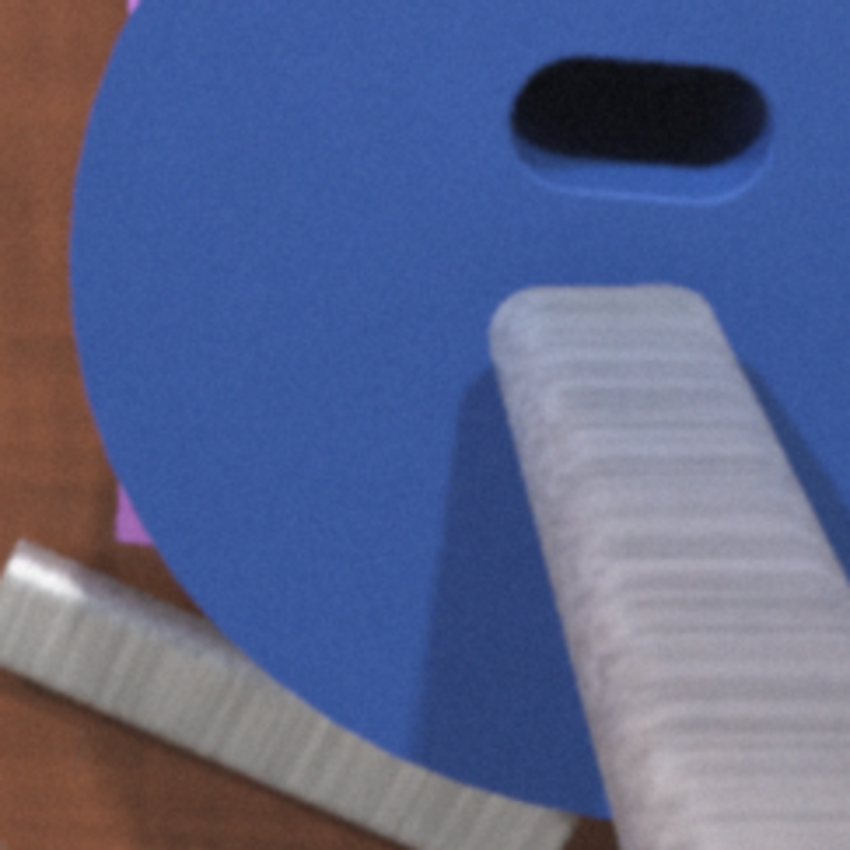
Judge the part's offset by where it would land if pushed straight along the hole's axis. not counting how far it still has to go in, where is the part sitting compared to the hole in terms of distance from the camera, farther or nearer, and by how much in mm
farther, 9.3 mm
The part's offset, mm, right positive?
-3.8 mm
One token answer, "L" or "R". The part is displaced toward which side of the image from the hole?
L
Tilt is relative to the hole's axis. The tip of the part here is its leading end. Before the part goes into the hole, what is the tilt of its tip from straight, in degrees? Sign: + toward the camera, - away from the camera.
+9°
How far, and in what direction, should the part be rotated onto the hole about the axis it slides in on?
2 degrees clockwise
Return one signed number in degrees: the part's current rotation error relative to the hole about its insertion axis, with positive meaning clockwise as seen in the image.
-2
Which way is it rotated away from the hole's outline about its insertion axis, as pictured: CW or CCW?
CCW
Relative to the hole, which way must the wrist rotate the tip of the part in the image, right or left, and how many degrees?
Right, 7 degrees
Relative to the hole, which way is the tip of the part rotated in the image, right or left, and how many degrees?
Left, 7 degrees
